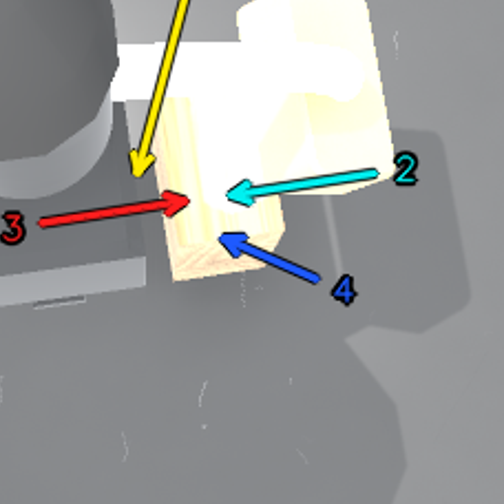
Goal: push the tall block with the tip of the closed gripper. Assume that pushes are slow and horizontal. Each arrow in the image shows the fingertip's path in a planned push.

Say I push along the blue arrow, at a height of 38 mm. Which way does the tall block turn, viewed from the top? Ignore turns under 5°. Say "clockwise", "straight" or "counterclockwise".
clockwise
